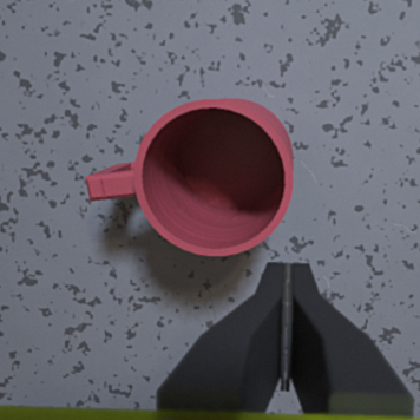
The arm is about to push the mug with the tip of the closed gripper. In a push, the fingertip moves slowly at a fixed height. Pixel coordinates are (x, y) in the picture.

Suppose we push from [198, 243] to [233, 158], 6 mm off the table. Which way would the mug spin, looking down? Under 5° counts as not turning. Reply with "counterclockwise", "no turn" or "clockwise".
counterclockwise
